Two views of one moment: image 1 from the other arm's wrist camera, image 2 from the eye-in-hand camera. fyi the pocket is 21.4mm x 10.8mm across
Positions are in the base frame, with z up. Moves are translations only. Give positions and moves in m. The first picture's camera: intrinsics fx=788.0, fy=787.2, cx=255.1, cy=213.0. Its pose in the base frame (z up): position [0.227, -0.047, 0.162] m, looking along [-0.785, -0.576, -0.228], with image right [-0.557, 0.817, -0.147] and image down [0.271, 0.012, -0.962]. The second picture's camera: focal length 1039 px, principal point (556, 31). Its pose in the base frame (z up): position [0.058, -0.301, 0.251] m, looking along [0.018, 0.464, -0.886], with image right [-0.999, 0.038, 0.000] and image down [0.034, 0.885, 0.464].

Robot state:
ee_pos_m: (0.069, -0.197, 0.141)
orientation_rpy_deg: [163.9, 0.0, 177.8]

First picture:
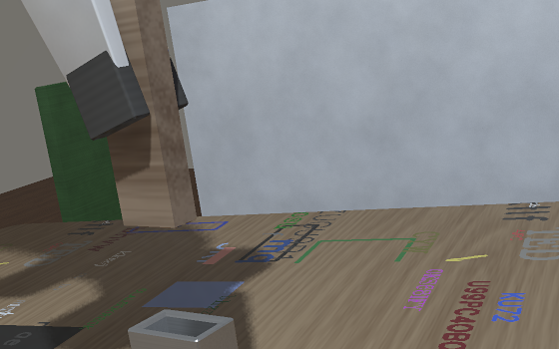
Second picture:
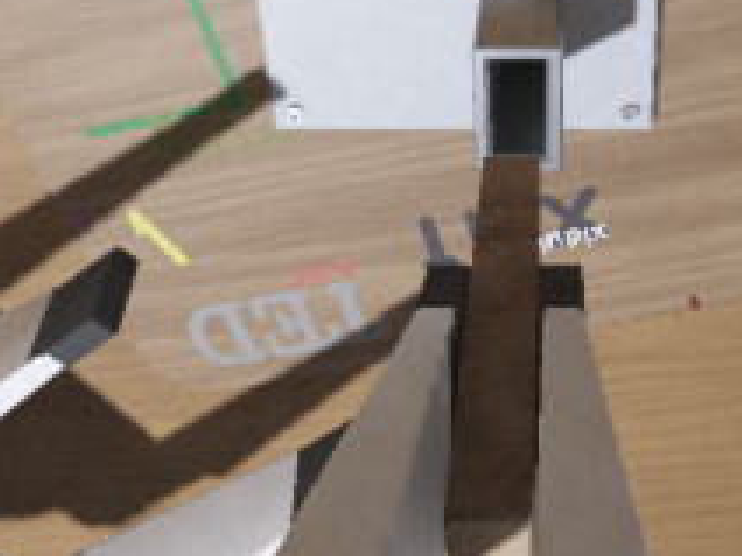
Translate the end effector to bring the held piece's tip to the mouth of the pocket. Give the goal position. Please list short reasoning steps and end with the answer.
Now at (0.069, -0.197, 0.141)
Move by (0.000, 0.001, -0.030)
x: 0.069 + 0.000 = 0.069
y: -0.197 + 0.001 = -0.196
z: 0.141 - 0.030 = 0.111
So: (0.069, -0.196, 0.111)
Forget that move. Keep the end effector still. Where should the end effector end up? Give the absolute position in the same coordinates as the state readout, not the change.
(0.069, -0.197, 0.141)
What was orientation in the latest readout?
[163.9, 0.0, 177.8]
